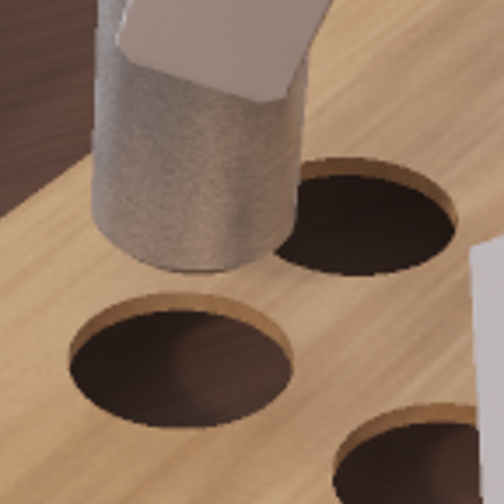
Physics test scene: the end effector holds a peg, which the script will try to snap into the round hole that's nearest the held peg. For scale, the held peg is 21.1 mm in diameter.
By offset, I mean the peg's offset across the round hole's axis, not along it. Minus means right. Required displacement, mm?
1.0 mm

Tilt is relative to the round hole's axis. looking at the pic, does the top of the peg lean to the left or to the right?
right

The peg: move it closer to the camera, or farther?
Closer

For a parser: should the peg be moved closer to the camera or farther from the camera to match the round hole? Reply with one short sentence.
It should be moved closer to the camera.

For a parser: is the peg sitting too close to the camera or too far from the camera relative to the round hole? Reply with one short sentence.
It is too far from the camera.
